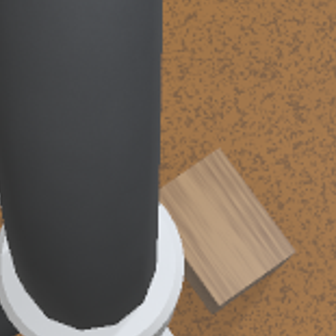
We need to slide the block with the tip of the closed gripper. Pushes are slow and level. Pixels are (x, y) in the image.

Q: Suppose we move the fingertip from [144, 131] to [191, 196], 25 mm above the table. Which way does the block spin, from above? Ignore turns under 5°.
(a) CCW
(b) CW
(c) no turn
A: c
